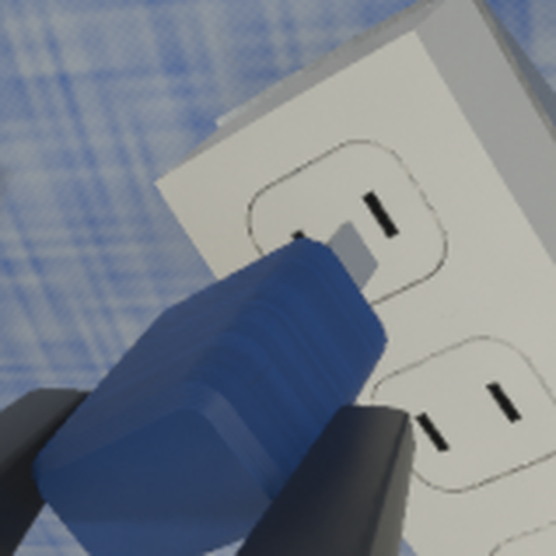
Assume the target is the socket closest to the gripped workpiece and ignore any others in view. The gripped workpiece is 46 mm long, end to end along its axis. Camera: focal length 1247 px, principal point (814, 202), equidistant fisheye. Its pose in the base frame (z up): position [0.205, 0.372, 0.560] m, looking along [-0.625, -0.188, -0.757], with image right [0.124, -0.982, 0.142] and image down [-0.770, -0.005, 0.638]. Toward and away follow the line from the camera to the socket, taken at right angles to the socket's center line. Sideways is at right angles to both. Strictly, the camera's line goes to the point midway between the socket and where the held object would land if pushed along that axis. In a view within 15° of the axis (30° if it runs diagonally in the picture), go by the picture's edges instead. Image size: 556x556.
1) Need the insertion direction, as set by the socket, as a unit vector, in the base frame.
[-0.27, -0.17, -0.95]
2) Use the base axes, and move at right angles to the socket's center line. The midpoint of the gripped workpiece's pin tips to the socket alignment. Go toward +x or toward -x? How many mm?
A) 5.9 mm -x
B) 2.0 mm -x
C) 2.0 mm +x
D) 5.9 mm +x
A
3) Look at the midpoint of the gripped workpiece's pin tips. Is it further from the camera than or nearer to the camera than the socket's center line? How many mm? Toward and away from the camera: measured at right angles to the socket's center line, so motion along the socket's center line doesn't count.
7.6 mm nearer
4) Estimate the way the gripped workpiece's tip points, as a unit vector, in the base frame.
[-0.26, -0.17, -0.95]
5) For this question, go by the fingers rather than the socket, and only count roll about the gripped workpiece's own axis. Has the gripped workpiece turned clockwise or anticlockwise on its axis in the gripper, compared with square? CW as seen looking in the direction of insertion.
Anticlockwise
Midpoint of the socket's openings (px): (344, 234)
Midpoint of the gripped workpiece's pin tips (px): (319, 264)
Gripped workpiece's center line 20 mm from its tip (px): (255, 351)
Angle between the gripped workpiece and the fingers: 0 degrees
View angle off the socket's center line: 32 degrees
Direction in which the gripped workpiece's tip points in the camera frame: [0.00, -0.40, 0.92]
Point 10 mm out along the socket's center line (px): (318, 266)
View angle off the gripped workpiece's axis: 35 degrees
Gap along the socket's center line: 20.7 mm
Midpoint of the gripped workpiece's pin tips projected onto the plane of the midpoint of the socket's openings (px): (374, 196)
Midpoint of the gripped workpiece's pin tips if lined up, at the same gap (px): (288, 305)
